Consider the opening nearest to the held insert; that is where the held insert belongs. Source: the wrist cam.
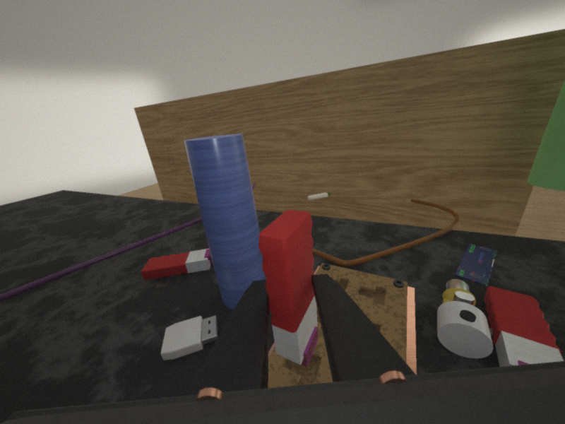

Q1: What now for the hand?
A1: It's lined up and straight, so guide it straight in.

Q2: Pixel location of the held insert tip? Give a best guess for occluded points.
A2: (299, 347)

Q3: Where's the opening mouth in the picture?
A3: (300, 365)

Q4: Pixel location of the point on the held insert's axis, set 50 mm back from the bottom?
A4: (290, 261)

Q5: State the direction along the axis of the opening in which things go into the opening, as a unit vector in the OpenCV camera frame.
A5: [0.09, 0.92, 0.39]

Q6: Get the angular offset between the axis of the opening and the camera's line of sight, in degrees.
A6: 32°

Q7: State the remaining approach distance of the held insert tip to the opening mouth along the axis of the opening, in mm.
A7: 13.3 mm

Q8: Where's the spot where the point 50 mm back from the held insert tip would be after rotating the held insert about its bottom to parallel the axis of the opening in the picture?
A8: (291, 261)

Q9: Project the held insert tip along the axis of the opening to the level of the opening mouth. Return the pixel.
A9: (300, 365)
